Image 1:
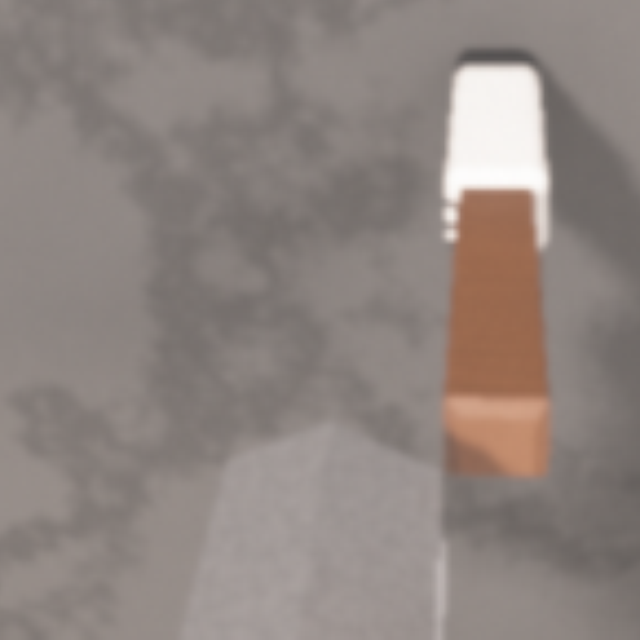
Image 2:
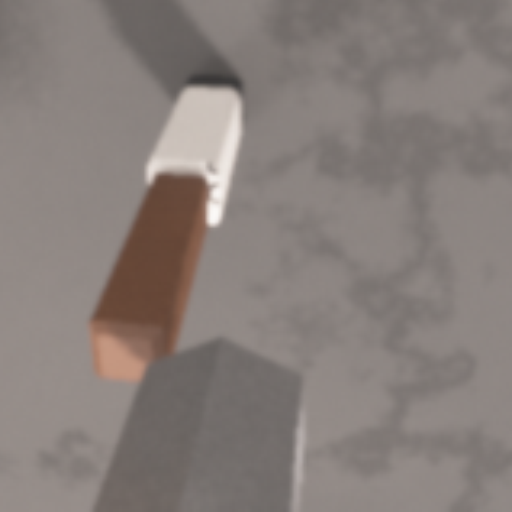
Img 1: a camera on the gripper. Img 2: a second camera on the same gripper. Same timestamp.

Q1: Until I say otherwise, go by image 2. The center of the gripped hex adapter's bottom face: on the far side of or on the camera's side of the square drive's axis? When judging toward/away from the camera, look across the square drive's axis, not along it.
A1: Camera's side
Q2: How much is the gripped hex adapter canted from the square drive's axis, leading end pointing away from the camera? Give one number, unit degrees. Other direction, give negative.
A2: 0
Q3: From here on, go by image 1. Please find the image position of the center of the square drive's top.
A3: (496, 446)
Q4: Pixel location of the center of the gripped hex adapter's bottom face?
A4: (336, 507)
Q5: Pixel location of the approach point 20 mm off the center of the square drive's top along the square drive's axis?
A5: (496, 593)
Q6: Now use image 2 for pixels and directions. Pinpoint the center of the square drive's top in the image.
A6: (126, 358)
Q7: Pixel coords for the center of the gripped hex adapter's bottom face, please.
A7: (226, 402)
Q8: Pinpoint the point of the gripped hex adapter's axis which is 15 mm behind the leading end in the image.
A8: (207, 487)
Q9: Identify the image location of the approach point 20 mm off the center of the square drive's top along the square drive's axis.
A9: (91, 460)
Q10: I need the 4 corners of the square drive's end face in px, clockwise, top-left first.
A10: (92, 330), (155, 337), (159, 384), (98, 378)
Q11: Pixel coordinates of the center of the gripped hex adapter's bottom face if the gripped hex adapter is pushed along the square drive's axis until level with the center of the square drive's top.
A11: (232, 360)
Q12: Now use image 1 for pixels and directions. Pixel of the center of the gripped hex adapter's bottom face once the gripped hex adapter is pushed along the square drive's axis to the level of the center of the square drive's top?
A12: (347, 450)
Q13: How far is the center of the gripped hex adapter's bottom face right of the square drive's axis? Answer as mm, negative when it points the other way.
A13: -13
